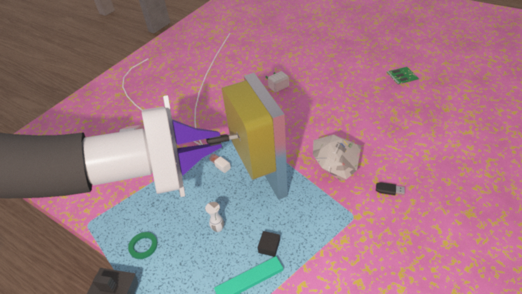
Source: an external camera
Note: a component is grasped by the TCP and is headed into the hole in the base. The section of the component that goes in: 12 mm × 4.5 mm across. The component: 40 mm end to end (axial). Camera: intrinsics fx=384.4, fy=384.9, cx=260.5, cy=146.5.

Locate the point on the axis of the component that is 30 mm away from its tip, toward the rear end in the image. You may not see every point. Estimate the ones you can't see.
(214, 139)
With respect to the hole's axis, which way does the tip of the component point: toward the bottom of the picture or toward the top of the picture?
down
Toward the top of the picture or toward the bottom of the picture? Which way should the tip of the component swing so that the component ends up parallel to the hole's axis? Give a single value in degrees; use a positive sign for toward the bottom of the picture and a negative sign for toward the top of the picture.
-8.9
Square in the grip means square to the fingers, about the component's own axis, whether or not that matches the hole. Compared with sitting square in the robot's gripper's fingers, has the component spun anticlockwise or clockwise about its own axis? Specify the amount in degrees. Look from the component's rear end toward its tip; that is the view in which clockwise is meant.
Unclear from this view: probably between 6.0° clockwise and 45.0° anticlockwise. I'd look again from closer, or from another side.
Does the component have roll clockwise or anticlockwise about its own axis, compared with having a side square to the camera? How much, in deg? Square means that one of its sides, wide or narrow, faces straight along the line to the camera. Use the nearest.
Can't tell exactly from this view: somewhere between 43.0° clockwise and 8.0° anticlockwise. I'd look again from closer, or from another side.
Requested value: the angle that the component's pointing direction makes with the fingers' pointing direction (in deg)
0.0°
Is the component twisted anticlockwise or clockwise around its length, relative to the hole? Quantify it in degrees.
Can't tell exactly from this view: probably between 25.0° anticlockwise and 76.0° anticlockwise. I'd look again from closer, or from another side.
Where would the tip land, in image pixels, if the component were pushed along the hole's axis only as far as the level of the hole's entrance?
(238, 135)
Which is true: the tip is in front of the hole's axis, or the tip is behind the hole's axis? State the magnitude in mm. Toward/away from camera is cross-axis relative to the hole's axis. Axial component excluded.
Unclear from this view: somewhere between 26 mm in front and 5 mm behind. A closer look or another angle would help.
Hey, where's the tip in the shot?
(236, 135)
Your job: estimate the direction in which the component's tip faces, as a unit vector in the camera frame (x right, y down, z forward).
[0.95, -0.17, 0.26]
